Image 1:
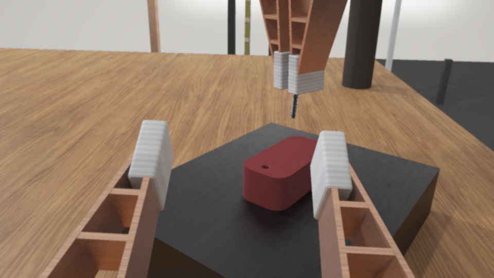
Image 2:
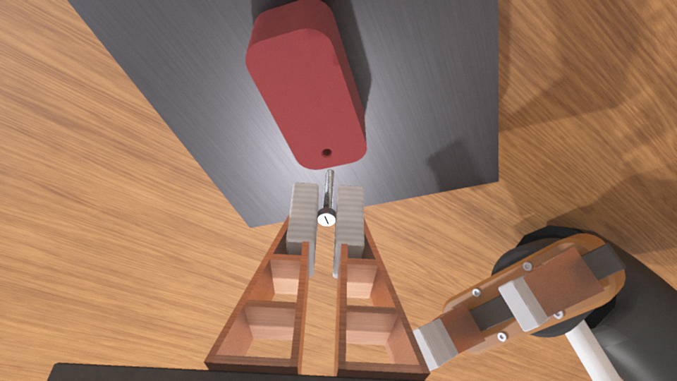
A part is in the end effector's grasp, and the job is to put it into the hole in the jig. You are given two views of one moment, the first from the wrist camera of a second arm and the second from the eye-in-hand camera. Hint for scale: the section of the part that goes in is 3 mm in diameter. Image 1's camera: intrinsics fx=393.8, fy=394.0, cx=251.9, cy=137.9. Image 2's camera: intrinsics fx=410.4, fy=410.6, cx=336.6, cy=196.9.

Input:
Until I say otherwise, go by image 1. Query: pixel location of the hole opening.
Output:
(265, 166)

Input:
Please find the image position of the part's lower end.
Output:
(292, 117)

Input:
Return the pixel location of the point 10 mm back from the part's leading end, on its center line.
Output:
(295, 100)

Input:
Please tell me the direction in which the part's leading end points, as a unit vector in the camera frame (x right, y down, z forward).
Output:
[-0.10, 0.95, 0.29]

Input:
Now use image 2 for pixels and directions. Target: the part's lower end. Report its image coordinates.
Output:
(330, 172)

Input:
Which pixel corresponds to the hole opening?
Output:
(327, 153)

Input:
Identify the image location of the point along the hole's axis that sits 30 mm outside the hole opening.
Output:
(326, 211)

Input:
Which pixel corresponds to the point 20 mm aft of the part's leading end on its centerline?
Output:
(326, 214)

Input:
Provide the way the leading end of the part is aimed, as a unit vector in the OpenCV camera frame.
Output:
[0.04, -0.68, 0.73]

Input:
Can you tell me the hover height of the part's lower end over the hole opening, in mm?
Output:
27 mm

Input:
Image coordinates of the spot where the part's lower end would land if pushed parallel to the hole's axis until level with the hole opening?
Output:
(330, 121)

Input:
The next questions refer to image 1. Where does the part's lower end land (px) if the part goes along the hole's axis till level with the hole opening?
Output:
(290, 160)

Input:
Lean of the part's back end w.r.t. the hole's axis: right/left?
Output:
right

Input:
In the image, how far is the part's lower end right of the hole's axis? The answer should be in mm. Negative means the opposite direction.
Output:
14

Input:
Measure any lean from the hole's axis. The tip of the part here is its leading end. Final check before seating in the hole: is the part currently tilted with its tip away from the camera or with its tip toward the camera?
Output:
It is tilted with its tip 6.2° toward the camera.

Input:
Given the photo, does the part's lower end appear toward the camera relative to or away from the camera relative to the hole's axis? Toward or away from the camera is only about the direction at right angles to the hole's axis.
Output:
away

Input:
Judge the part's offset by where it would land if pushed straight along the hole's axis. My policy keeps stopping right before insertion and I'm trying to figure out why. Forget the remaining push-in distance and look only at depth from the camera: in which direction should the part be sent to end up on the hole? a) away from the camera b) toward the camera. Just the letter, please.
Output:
b

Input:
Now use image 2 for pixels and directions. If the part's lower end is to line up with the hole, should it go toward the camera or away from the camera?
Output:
away

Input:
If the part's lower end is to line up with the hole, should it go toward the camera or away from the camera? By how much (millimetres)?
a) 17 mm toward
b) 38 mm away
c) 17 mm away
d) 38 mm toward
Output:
c
